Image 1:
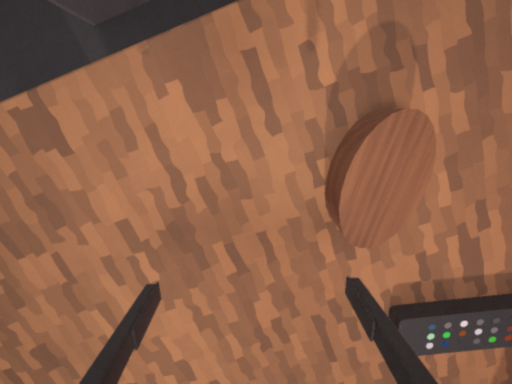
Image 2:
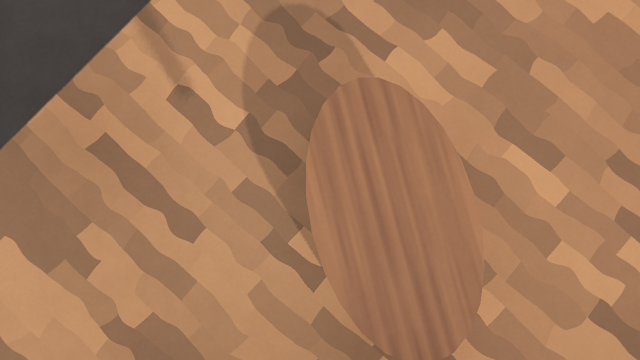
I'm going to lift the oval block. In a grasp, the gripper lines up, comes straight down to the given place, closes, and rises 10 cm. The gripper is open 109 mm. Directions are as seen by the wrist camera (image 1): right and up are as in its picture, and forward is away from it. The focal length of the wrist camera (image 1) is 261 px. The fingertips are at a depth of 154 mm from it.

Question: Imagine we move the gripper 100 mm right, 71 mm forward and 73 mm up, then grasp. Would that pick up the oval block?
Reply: Yes
